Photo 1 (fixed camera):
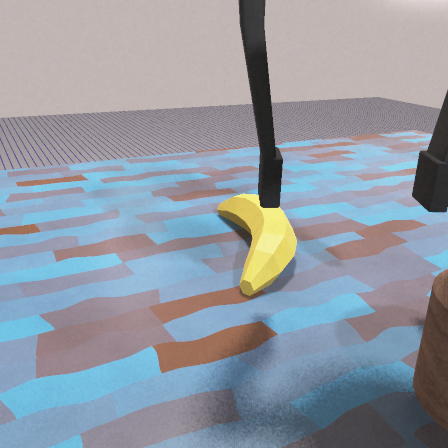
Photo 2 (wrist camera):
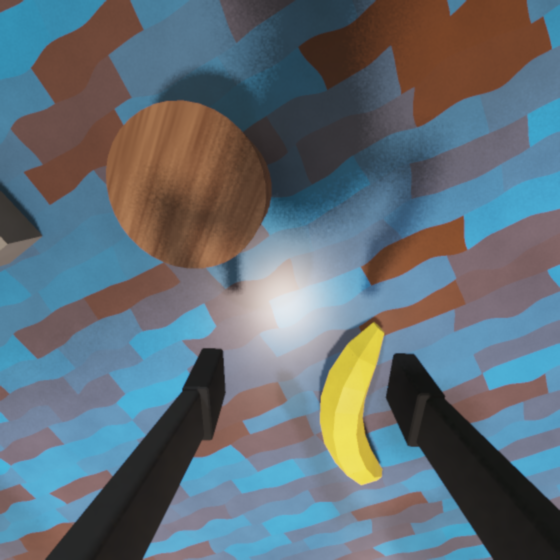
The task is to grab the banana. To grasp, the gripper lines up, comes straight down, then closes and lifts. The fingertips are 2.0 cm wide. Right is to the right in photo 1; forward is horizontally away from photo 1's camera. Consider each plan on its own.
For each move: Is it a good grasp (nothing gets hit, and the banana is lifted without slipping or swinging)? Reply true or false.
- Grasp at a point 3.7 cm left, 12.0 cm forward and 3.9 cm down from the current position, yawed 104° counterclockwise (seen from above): false
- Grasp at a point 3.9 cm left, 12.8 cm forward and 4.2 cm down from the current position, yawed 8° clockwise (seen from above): false
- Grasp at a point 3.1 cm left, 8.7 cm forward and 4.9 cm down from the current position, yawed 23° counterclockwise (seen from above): true
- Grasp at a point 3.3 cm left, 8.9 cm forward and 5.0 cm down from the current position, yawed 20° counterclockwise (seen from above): true
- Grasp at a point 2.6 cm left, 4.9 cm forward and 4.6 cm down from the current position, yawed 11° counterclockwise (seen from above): true
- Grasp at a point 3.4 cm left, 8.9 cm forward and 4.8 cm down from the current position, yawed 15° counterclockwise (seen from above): true
